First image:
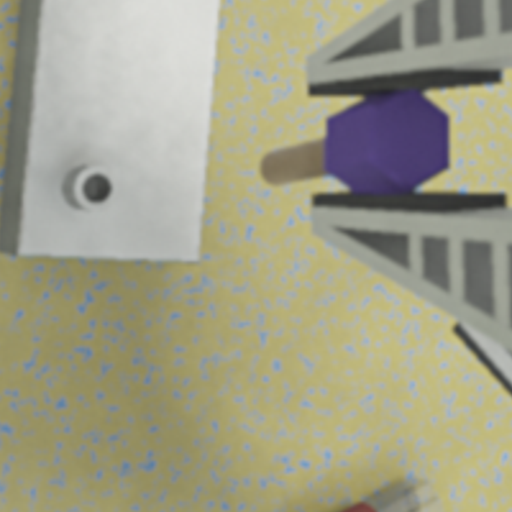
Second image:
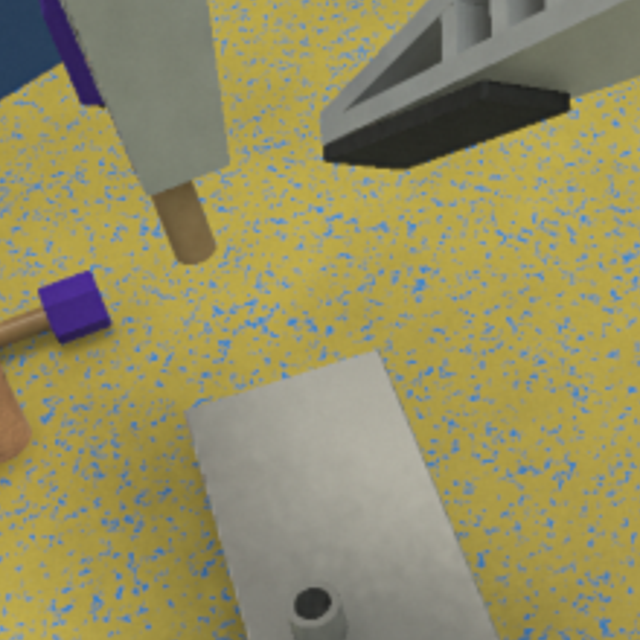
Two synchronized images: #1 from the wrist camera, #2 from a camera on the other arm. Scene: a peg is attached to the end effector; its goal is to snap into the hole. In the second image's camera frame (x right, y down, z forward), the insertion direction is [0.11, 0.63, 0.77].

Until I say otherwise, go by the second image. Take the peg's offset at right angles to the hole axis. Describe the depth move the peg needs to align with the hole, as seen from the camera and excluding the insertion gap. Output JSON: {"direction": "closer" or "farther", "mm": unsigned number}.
{"direction": "closer", "mm": 3.5}
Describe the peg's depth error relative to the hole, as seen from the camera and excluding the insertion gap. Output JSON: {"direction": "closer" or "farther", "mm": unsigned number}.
{"direction": "farther", "mm": 3.5}
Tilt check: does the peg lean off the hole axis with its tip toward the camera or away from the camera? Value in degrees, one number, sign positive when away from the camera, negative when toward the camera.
-5.5
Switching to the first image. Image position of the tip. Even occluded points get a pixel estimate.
[274, 168]
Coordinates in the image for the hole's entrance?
[97, 188]
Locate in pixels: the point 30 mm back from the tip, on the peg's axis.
[398, 140]
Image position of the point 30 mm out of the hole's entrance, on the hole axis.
[164, 191]
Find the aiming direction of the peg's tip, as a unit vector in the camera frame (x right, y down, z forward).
[-0.52, 0.13, 0.84]
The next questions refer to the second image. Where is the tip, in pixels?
[196, 253]
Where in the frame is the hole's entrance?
[312, 603]
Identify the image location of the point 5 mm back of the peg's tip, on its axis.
[182, 217]
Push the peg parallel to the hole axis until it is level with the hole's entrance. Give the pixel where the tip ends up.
[305, 585]
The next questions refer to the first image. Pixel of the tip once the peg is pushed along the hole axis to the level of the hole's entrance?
[97, 168]
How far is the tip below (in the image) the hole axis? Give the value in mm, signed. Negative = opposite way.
-3.5
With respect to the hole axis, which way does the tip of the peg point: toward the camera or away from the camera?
Away
